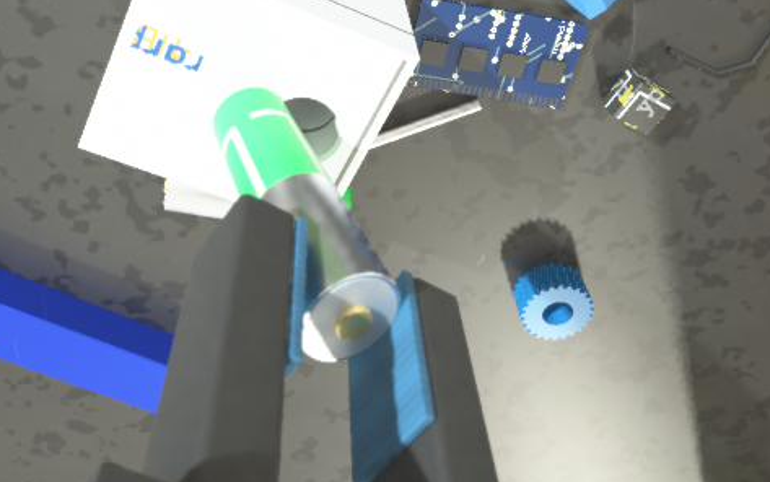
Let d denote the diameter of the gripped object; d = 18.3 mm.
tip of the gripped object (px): (249, 119)
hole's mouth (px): (302, 131)
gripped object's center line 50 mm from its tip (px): (320, 258)
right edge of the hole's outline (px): (339, 135)
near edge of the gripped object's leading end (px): (252, 86)
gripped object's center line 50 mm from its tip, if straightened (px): (219, 272)
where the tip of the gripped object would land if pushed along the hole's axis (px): (250, 110)
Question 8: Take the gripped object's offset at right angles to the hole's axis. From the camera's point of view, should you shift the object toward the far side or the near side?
The far side
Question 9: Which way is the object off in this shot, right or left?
It's off to the left.
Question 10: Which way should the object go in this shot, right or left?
It should go right.
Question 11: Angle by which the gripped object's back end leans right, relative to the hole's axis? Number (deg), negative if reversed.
20.8
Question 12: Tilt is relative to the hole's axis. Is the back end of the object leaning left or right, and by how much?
Right, 20.8°
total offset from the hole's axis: 0.0142 m
